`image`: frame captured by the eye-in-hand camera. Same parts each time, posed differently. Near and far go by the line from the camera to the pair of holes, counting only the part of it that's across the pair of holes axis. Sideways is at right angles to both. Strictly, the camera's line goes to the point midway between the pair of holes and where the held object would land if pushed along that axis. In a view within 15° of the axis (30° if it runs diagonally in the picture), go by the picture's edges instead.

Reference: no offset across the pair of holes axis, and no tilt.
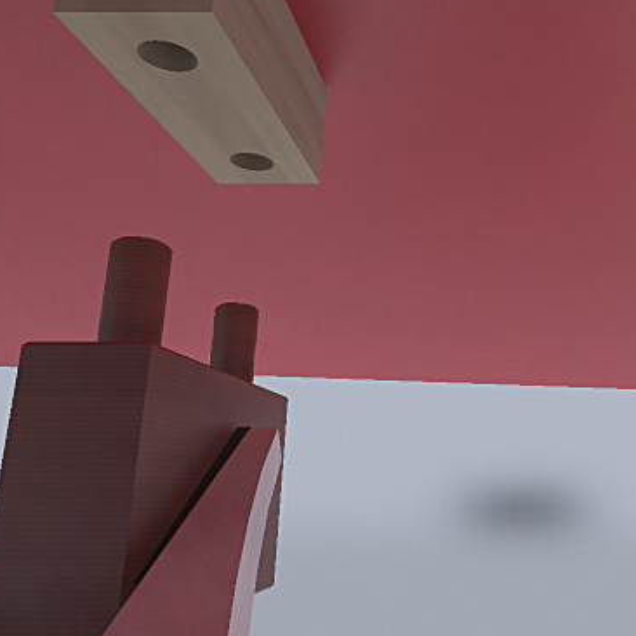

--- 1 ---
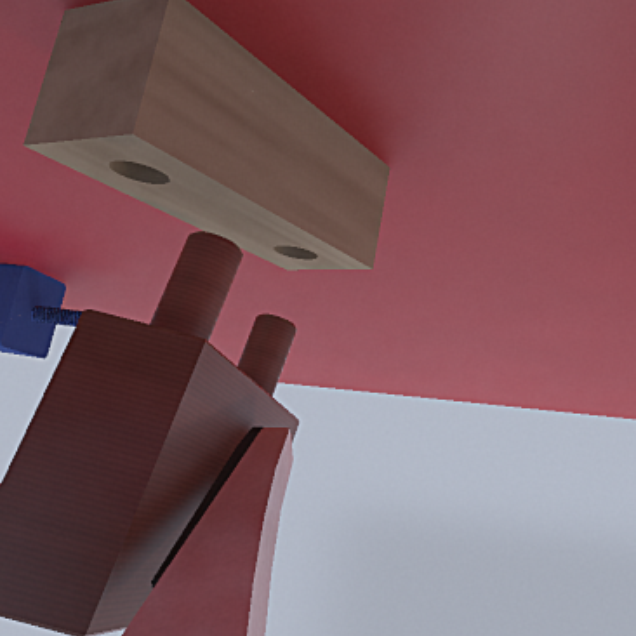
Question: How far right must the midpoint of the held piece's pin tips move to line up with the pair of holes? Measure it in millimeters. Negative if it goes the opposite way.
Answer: -5
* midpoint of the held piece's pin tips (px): (252,286)
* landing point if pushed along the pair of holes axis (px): (266,220)
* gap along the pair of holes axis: 10 mm

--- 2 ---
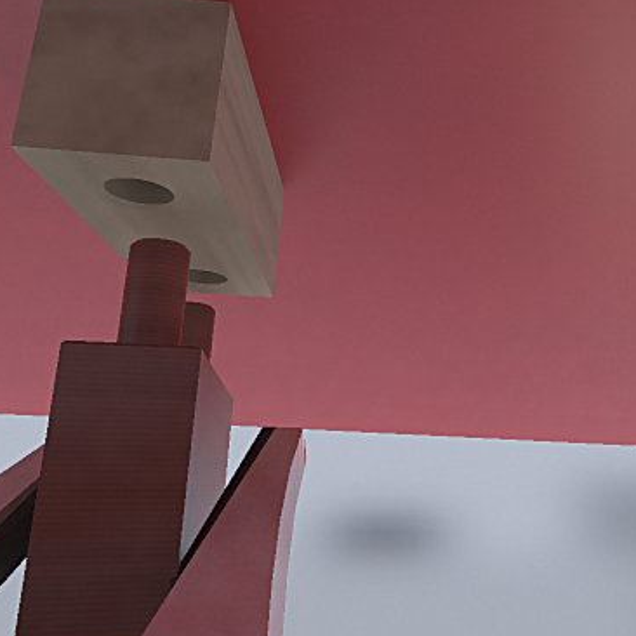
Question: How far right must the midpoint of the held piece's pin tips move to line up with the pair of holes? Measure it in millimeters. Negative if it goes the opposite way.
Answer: -1
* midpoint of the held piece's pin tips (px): (179,279)
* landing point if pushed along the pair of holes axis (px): (182,259)
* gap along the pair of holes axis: 3 mm

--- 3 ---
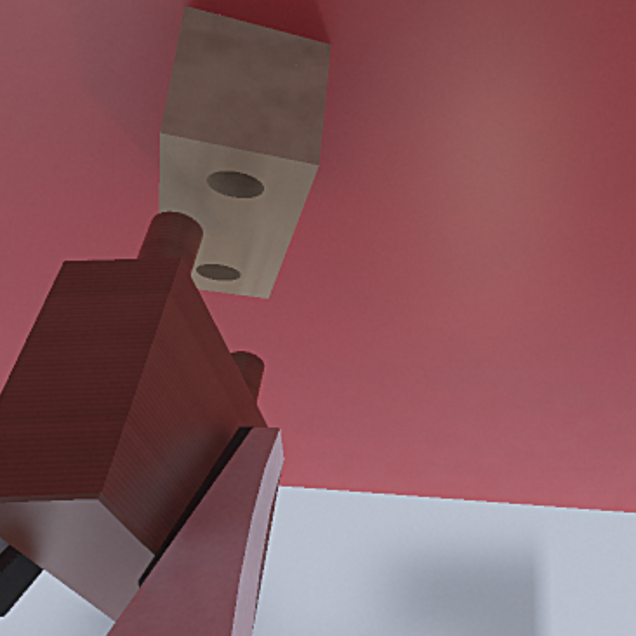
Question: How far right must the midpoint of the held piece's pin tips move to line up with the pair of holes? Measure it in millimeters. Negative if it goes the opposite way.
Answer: 0
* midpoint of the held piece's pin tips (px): (215,300)
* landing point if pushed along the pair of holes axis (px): (223,247)
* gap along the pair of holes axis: 9 mm
